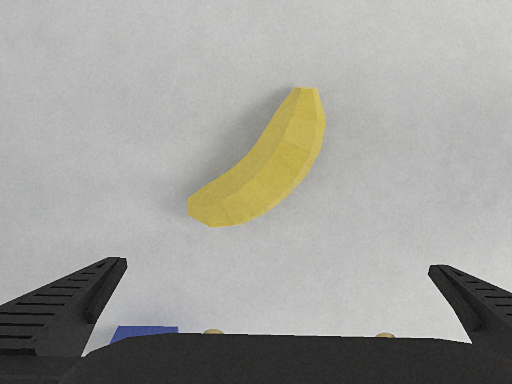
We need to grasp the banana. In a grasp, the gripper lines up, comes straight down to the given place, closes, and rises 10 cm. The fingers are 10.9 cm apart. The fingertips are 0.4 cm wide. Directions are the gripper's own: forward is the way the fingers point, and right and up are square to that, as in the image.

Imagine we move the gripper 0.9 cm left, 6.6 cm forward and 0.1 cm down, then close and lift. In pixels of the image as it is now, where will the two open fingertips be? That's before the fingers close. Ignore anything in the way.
(152, 193) and (357, 198)

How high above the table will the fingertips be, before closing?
1.7 cm

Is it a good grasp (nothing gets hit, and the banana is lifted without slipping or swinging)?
No

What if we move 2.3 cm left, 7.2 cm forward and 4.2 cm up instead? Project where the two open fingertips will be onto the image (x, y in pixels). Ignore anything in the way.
(119, 109) and (336, 115)
